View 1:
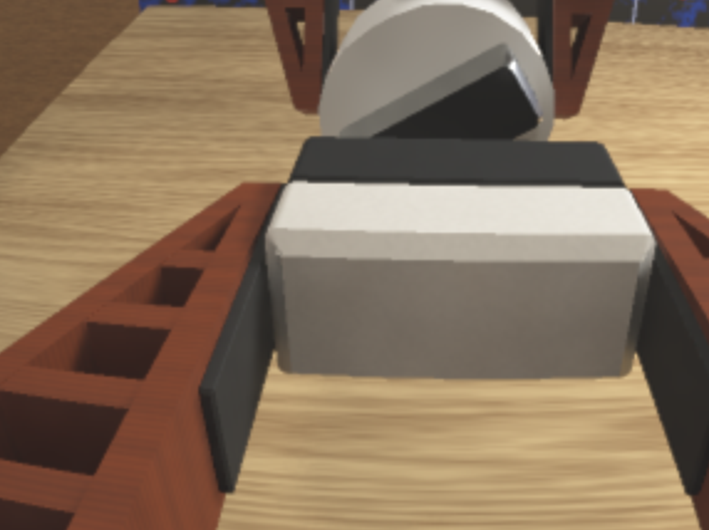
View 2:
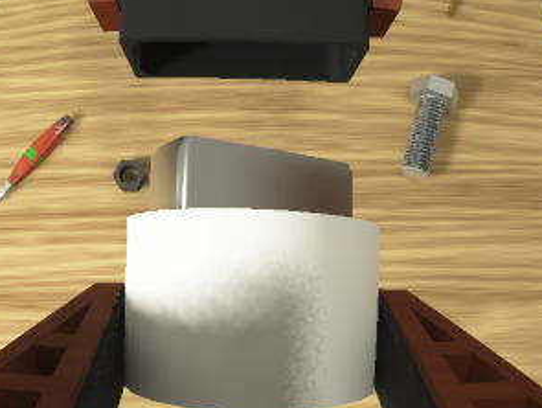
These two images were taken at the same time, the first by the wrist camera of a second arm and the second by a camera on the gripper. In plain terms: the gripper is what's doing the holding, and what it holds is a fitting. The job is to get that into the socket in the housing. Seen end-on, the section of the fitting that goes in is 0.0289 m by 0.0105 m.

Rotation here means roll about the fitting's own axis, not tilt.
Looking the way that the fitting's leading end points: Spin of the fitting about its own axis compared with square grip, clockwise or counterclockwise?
Clockwise

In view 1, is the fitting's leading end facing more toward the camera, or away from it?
Toward
